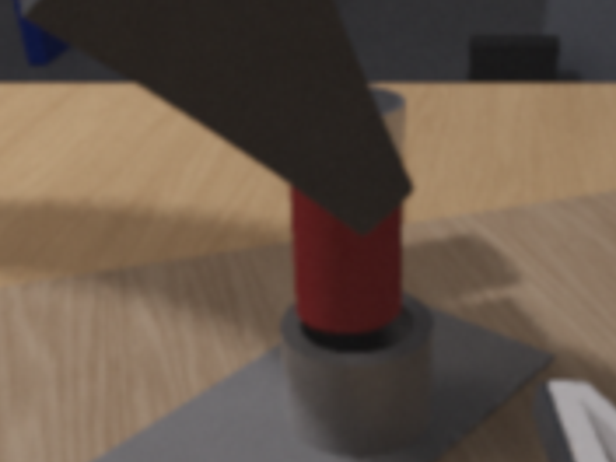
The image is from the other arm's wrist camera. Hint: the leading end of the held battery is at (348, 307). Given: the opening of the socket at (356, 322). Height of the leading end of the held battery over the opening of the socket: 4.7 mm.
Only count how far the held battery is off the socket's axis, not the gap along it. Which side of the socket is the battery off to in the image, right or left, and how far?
Left, 1.9 mm

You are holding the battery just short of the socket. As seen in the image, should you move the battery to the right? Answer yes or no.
Yes

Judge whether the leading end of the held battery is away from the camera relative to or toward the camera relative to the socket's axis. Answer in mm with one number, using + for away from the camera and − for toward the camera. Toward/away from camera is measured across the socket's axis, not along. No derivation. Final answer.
-0.6

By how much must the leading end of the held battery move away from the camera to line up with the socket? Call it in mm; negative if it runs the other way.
0.6

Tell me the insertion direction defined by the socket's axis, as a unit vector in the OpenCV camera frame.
[0.05, 0.80, 0.60]

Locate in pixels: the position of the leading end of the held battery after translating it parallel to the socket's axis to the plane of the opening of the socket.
(348, 323)
